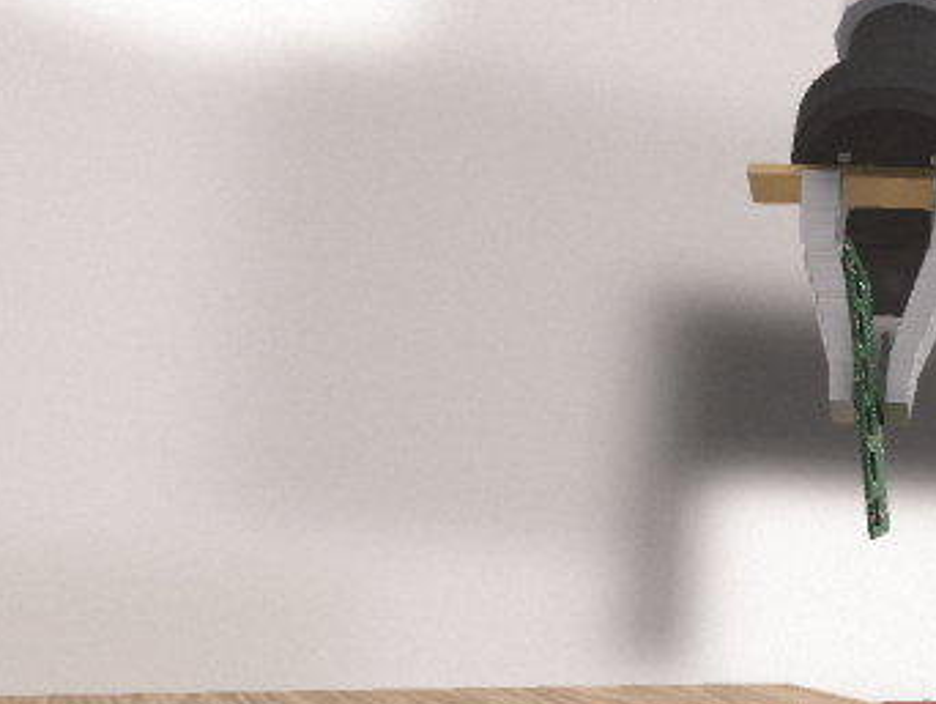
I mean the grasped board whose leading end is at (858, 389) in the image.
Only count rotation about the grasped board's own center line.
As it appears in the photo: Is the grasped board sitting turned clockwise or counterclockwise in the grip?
Counterclockwise
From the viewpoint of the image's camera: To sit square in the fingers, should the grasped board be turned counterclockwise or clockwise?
Clockwise
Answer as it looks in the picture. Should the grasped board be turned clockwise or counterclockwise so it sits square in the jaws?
Clockwise
